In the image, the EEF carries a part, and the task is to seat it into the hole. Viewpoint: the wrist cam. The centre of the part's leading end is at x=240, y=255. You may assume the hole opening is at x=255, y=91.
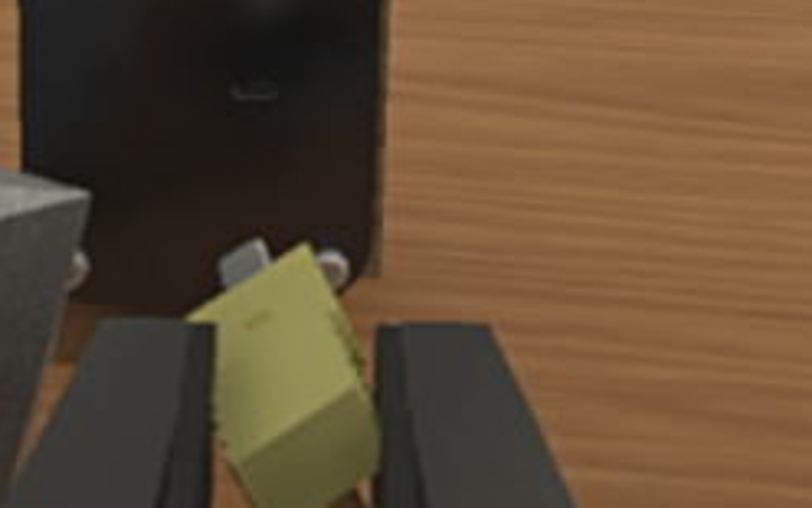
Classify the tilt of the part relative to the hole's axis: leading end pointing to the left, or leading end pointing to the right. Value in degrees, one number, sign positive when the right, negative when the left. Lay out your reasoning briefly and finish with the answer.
Leading end at x=240, y=255
30 mm back along its center line: x=293, y=404
If it were straight, that would be at x=223, y=473
The difference has a component of 64.6 px to the right
At about 12.06 px/mm, that's 64.6 / 12.06 = 5.4 mm
Its back end leans asin(5.4 / 30) = 10° that way, so its leading end points to the left
So: -10
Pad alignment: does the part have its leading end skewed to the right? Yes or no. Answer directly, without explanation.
no
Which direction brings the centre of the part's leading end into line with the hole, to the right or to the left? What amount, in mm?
0.2 mm right
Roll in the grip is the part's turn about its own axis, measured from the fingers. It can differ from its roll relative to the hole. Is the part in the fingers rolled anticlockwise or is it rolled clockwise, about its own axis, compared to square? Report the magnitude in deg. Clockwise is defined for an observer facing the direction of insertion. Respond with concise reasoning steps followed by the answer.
Across its leading end, its midline runs from x=219, y=268 to x=261, y=242
Square in the fingers, that would run from x=217, y=256 to x=263, y=253
So it's rolled about 29° anticlockwise
So: 29 degrees anticlockwise
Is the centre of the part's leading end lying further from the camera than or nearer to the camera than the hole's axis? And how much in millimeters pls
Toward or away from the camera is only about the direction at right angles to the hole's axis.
3.1 mm further
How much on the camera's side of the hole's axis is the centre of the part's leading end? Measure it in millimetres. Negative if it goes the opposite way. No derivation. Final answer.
-3.1
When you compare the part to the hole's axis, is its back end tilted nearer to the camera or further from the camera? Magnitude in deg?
12 degrees nearer
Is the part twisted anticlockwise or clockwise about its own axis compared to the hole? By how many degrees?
28 degrees anticlockwise
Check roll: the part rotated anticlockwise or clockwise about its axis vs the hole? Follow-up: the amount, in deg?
28 degrees anticlockwise
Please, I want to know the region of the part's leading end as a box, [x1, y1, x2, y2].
[218, 239, 262, 271]
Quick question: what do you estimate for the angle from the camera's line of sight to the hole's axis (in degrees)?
29
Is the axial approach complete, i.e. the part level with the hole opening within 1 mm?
no
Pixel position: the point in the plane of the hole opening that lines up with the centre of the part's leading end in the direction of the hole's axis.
x=251, y=115
